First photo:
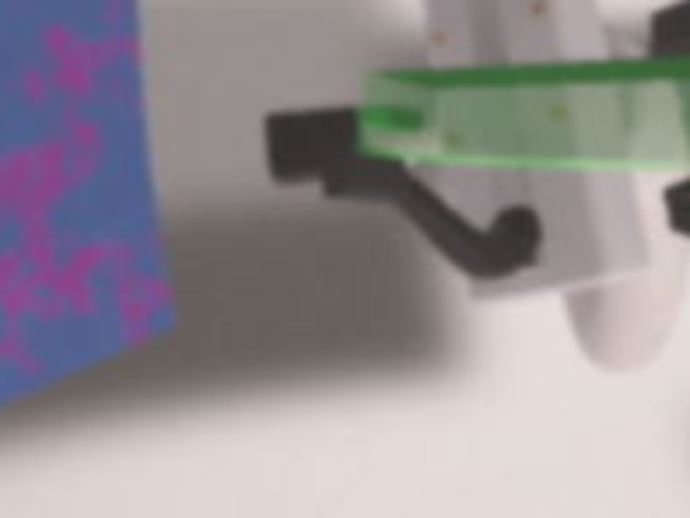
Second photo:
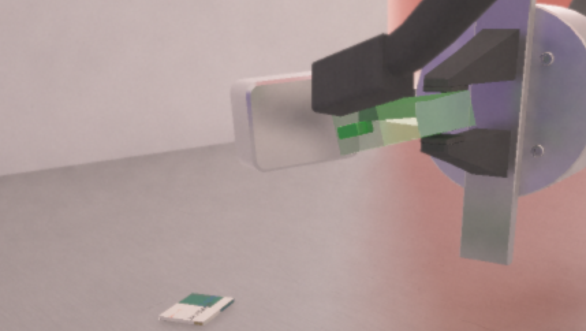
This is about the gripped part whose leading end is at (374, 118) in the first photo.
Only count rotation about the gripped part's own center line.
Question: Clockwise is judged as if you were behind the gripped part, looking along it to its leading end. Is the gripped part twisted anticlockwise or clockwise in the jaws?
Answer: Clockwise

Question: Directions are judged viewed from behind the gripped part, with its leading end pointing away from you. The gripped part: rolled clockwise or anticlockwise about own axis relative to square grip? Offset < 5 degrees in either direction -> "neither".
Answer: Clockwise

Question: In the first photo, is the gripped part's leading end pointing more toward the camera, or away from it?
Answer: Away
